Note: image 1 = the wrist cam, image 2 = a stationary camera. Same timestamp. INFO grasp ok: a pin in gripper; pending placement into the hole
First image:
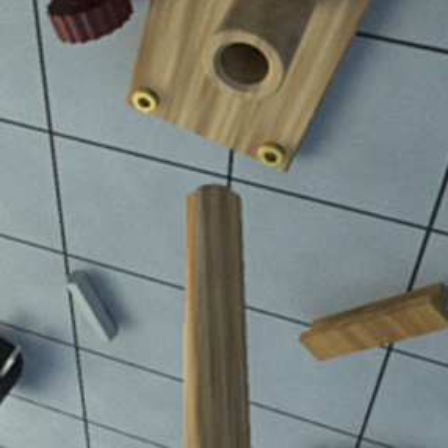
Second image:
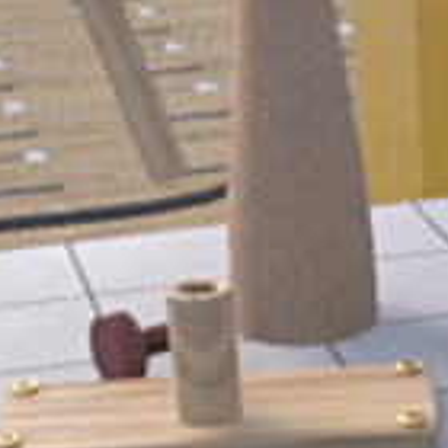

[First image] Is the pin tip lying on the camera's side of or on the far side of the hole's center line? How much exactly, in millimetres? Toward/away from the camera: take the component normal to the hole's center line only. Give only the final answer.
4 mm to the far side

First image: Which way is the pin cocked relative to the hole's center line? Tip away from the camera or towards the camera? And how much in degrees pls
11° towards

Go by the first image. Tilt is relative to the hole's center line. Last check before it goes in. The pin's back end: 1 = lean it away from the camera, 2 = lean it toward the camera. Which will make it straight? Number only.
2

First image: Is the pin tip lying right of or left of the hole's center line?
right

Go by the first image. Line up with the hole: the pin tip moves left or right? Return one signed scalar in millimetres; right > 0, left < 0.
-5

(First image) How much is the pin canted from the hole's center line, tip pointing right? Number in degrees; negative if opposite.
-23

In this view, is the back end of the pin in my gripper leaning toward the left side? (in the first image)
No
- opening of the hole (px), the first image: [242, 66]
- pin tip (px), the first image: [213, 192]
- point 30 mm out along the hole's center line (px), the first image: [189, 172]
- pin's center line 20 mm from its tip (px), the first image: [215, 309]
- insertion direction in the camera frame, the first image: [0.33, -0.63, 0.71]
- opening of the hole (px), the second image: [198, 287]
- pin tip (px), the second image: [169, 176]
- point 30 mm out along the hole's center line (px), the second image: [187, 162]
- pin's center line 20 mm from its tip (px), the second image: [141, 107]
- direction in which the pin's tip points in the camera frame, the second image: [0.22, 0.65, 0.73]
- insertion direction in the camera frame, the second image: [0.04, 0.90, 0.43]
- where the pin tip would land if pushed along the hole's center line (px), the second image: [180, 294]
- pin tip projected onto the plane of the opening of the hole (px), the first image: [259, 91]
